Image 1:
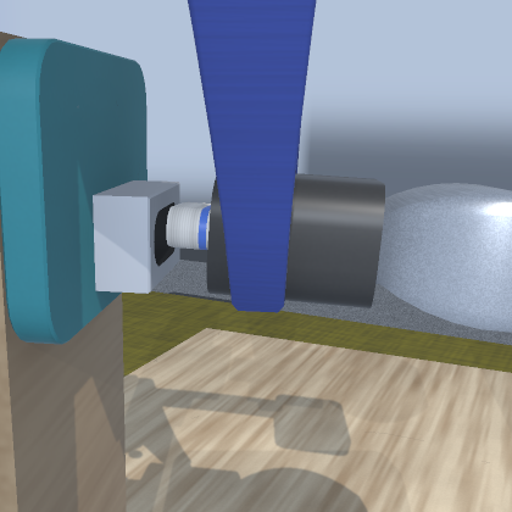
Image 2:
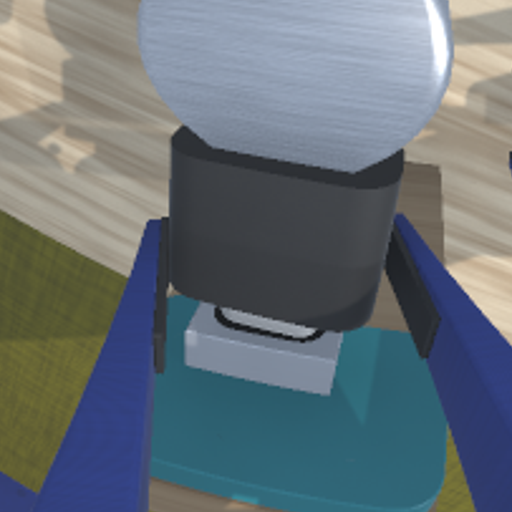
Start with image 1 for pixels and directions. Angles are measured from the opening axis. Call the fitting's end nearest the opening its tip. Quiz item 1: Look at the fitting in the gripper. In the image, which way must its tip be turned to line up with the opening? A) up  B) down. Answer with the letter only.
B
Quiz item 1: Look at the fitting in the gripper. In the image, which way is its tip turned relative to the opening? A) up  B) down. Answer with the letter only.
A
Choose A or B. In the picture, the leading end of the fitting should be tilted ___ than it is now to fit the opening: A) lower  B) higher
A
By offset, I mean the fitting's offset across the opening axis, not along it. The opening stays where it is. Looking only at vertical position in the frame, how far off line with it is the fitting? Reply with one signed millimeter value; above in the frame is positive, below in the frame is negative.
+2.2 mm
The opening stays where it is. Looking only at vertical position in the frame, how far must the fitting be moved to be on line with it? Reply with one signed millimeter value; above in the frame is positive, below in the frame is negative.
-2.2 mm
